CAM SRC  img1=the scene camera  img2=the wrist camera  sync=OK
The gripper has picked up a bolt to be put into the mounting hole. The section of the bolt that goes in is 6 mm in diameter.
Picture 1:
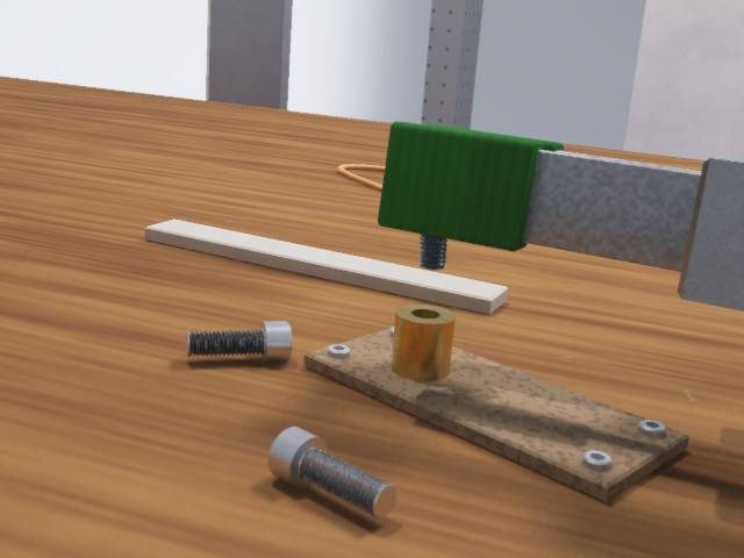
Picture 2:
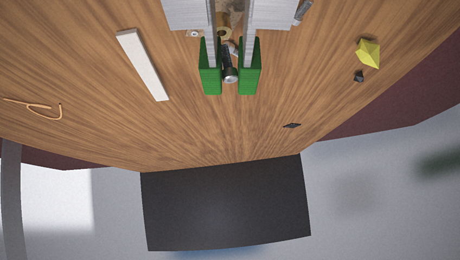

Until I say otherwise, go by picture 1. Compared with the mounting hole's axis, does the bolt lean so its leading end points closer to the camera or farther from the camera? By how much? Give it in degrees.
Farther, 3.6°
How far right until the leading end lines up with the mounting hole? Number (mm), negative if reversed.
-0.5
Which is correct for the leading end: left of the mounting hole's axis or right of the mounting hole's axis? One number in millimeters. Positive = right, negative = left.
0.5
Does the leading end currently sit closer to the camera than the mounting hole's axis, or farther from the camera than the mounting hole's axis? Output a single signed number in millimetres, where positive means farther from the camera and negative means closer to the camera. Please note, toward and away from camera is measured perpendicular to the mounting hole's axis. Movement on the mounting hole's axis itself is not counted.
-0.2
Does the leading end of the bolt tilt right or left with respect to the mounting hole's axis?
Right
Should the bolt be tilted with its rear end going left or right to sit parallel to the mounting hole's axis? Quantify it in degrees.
Right, 3.8°
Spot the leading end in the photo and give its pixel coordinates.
(432, 266)
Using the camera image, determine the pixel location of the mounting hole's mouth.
(425, 313)
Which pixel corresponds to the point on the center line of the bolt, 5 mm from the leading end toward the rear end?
(433, 244)
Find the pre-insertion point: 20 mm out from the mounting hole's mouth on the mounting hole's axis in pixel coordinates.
(434, 225)
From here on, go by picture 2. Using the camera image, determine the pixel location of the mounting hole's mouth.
(221, 33)
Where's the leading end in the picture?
(223, 46)
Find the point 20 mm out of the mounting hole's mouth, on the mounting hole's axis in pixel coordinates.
(224, 59)
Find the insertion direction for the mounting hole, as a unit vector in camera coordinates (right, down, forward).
[-0.12, -0.96, 0.25]
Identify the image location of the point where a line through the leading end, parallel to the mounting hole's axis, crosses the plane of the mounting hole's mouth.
(221, 32)
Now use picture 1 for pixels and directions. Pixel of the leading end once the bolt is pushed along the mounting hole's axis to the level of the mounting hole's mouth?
(428, 314)
